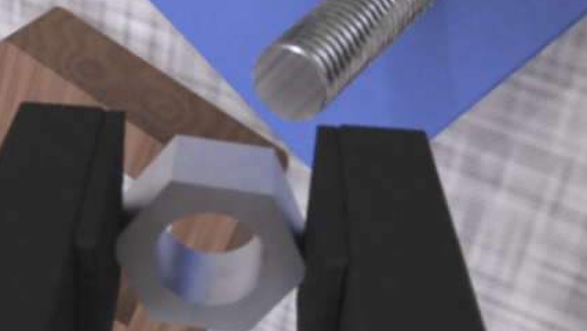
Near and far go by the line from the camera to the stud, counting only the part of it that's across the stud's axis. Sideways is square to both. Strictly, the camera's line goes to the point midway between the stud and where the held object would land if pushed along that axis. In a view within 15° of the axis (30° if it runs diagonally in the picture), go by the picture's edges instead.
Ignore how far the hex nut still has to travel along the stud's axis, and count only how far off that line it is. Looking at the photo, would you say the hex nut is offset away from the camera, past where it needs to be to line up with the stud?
No
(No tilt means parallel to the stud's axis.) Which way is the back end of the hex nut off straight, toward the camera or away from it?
Toward the camera, by 17.6°.
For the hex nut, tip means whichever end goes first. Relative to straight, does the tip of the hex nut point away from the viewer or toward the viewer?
away
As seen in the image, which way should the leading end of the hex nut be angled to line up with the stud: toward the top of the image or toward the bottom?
bottom
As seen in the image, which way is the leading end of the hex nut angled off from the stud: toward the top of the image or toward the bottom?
top
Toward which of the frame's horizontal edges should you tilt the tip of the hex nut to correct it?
Toward the bottom edge
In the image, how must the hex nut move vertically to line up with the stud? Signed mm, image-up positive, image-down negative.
+4.3 mm
